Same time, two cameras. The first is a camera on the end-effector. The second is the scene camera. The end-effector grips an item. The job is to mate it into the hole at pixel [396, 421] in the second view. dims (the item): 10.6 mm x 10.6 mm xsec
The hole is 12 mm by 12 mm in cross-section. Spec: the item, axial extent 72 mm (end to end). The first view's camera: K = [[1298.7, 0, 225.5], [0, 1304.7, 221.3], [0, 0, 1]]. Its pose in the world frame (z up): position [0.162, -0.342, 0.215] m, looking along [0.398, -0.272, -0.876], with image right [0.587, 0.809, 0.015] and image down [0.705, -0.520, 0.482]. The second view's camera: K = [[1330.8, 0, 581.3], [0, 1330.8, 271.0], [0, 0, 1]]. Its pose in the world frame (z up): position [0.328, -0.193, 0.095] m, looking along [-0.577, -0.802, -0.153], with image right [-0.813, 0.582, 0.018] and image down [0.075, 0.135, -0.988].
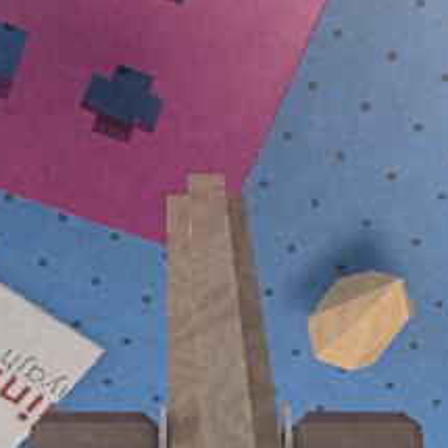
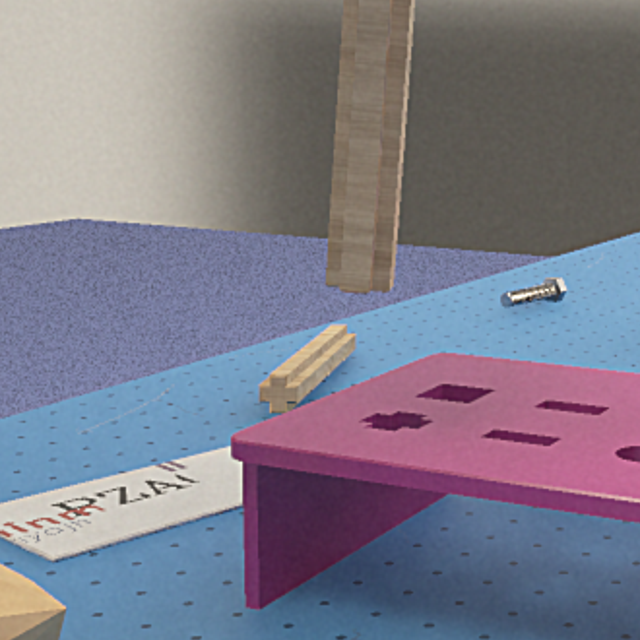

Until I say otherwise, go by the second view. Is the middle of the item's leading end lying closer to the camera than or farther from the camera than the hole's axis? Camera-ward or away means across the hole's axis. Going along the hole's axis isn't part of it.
closer
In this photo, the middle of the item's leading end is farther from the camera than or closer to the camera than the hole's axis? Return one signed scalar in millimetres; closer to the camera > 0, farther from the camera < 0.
11.8
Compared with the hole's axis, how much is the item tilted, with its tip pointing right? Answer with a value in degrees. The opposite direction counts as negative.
-4
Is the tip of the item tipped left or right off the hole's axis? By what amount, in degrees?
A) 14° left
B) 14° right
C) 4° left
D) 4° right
C
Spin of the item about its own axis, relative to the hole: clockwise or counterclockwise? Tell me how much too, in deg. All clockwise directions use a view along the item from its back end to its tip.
counterclockwise, 22°
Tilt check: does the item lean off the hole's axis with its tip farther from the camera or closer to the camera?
farther
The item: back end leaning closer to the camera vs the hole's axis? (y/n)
yes
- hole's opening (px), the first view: (123, 104)
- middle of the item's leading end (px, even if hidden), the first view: (205, 209)
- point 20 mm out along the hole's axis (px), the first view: (115, 162)
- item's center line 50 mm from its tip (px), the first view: (221, 406)
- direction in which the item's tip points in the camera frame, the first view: [-0.05, -0.41, 0.91]
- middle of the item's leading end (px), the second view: (359, 287)
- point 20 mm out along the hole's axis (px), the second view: (396, 311)
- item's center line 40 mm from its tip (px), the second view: (376, 45)
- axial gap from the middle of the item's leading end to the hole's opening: 26.2 mm
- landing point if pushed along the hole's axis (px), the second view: (360, 440)
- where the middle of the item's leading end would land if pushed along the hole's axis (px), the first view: (205, 128)
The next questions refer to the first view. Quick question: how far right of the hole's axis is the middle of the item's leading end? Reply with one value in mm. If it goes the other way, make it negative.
12.9
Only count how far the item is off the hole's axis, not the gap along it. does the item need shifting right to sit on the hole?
no
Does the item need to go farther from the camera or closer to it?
Closer to the camera, by 3.2 mm.
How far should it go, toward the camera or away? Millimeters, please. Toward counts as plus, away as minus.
+3.2 mm
